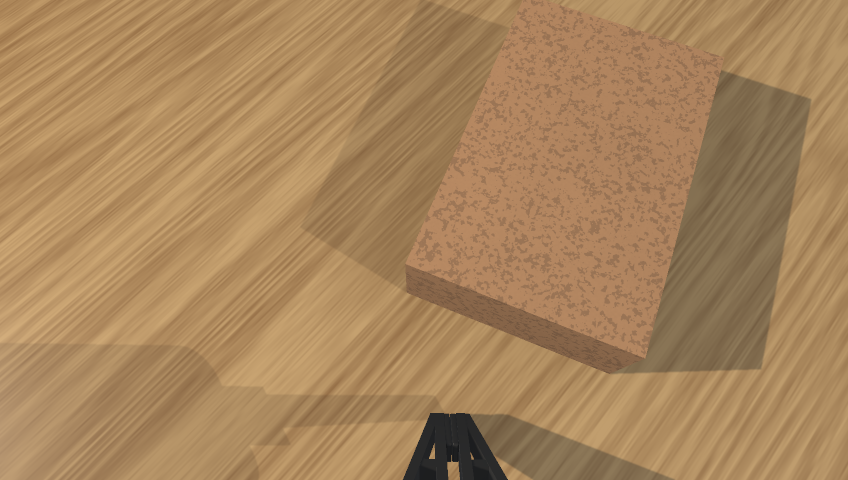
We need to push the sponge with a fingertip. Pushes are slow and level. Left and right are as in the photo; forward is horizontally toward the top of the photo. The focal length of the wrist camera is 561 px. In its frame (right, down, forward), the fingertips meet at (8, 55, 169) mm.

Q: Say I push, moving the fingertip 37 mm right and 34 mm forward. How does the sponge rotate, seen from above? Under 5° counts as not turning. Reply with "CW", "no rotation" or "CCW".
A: CCW

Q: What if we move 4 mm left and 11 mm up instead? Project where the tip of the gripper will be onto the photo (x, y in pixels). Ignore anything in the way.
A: (436, 419)
